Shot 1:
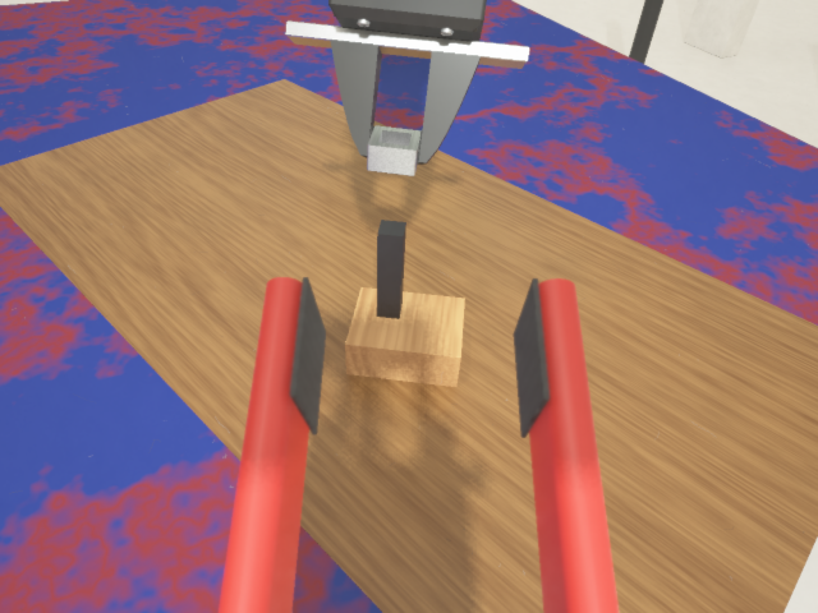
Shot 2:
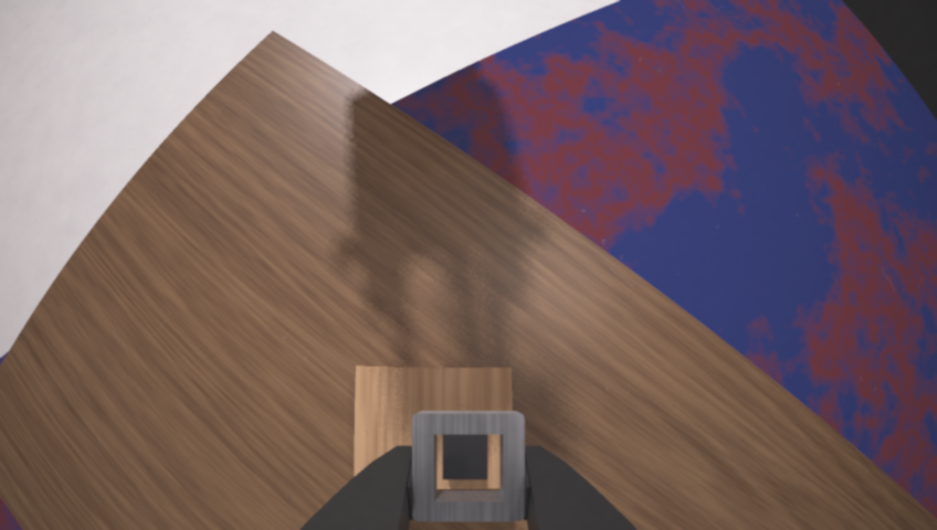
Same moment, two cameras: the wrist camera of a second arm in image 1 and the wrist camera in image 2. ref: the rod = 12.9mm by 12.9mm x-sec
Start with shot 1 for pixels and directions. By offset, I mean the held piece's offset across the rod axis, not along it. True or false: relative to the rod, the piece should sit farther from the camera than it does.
True
